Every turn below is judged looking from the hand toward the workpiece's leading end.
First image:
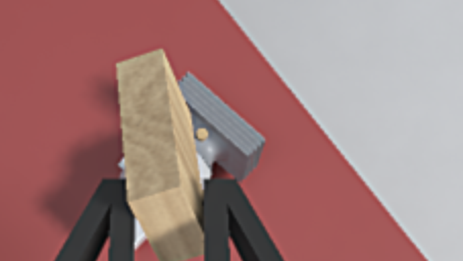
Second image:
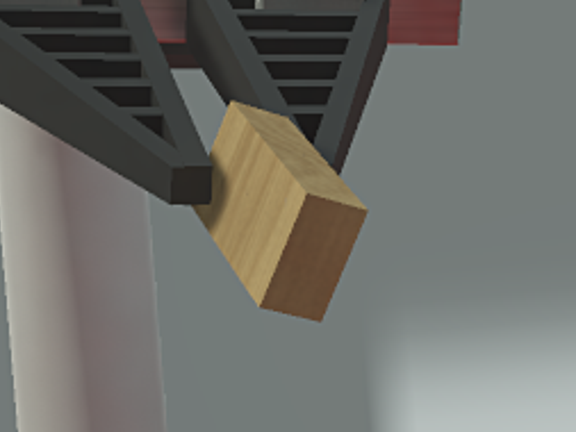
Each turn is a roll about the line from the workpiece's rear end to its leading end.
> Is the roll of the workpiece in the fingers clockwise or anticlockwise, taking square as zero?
anticlockwise
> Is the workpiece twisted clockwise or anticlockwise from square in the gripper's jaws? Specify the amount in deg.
anticlockwise, 19°
